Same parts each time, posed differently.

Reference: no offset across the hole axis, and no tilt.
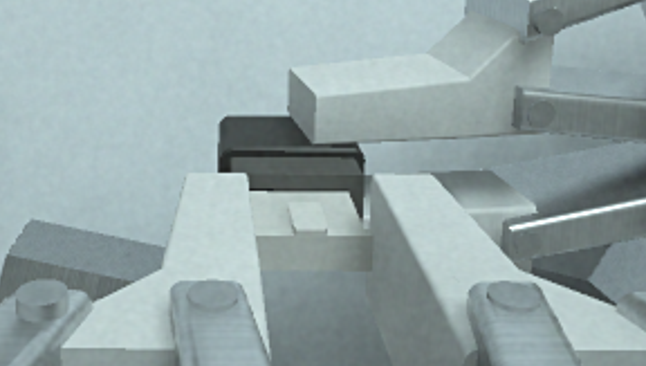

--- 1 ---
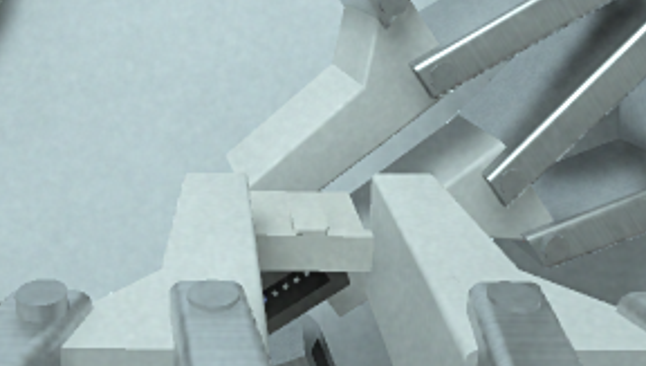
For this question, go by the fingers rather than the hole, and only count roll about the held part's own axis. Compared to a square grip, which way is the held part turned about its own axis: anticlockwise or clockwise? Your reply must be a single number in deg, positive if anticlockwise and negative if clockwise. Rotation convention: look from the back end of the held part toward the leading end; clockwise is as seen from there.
-1
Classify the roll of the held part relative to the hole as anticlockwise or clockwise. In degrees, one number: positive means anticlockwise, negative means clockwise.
-36
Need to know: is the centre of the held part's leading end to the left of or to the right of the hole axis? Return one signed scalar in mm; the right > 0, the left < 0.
6
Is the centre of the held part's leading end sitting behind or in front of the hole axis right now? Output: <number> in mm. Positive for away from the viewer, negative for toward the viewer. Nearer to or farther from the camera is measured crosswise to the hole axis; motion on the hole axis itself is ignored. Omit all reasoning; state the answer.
-15
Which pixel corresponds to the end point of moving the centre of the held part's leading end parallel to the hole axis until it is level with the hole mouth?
(296, 203)

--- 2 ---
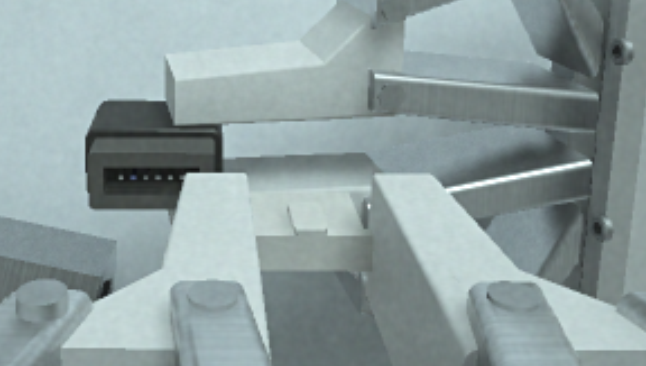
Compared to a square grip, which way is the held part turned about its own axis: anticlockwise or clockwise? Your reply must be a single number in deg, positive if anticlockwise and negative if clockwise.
0
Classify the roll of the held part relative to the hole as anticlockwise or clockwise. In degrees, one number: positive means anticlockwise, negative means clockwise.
0
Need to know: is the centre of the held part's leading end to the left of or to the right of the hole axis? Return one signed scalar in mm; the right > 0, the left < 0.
22
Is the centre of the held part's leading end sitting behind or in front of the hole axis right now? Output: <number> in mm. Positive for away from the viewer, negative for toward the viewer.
2
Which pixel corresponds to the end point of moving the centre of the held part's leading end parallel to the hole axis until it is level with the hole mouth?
(291, 185)

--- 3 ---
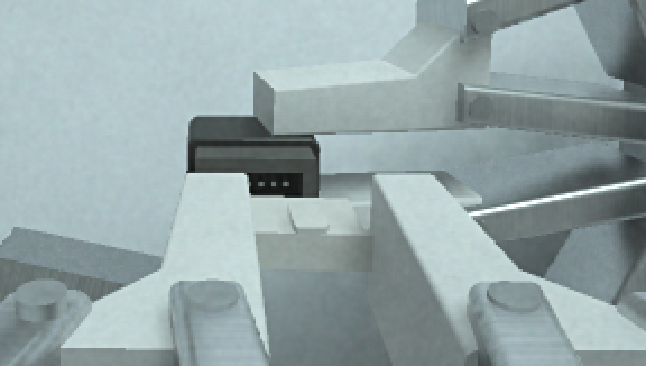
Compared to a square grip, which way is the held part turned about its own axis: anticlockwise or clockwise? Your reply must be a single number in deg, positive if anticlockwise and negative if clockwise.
-1
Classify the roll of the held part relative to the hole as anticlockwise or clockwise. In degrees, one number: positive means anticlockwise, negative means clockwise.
-1
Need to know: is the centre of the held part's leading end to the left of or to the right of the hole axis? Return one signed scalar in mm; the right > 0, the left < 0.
5
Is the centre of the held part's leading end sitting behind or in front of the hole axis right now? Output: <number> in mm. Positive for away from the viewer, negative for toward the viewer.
1
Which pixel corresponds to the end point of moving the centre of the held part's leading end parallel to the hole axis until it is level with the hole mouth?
(289, 186)

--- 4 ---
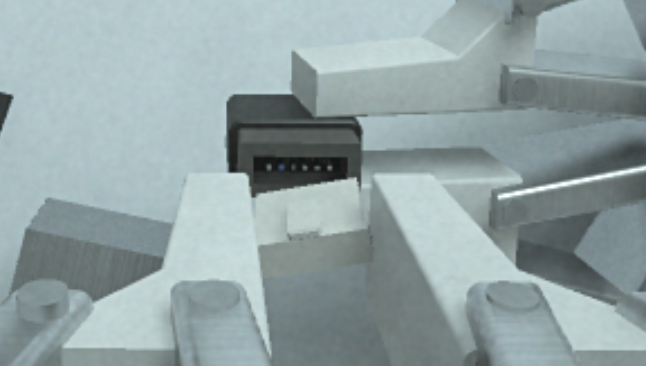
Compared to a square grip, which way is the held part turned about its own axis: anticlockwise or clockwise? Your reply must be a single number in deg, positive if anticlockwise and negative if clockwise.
14
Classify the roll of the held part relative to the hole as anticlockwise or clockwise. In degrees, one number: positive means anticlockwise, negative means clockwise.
14
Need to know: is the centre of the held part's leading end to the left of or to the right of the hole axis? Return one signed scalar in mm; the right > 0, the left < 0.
0
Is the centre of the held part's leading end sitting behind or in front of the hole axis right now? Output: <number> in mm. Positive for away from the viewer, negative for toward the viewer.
0
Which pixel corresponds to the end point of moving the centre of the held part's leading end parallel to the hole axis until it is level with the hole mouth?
(300, 170)

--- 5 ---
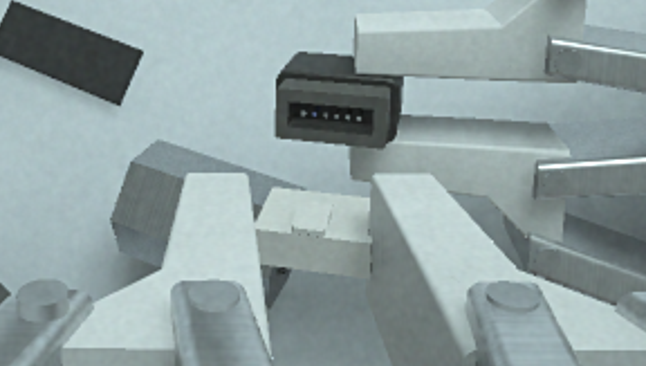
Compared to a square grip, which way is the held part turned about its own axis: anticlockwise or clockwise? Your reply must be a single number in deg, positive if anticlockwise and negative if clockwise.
0
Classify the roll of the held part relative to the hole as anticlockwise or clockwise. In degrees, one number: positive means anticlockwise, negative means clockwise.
0
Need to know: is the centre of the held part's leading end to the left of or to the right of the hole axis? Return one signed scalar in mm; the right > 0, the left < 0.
4
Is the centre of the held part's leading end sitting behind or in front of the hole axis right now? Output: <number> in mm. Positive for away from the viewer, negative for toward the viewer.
4
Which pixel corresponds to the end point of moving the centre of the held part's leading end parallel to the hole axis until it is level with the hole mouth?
(343, 148)

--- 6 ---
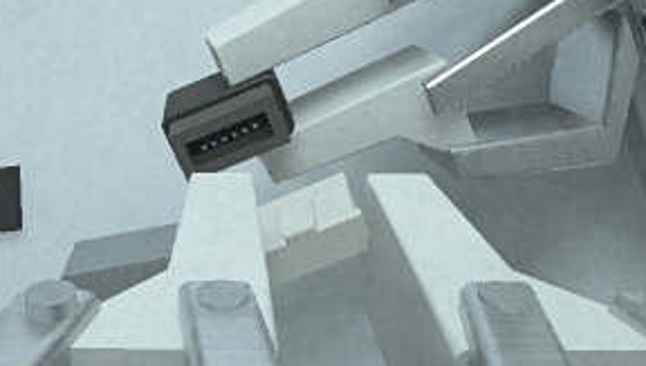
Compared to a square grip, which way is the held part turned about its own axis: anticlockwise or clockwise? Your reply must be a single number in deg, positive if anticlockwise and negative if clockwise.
26
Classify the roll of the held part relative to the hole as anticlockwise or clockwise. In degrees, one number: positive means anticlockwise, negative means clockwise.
2
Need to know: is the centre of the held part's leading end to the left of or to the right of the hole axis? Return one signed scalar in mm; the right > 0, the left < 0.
10
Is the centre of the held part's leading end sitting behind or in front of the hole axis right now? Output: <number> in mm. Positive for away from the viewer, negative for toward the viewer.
4
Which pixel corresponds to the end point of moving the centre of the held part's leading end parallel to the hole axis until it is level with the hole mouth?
(287, 150)
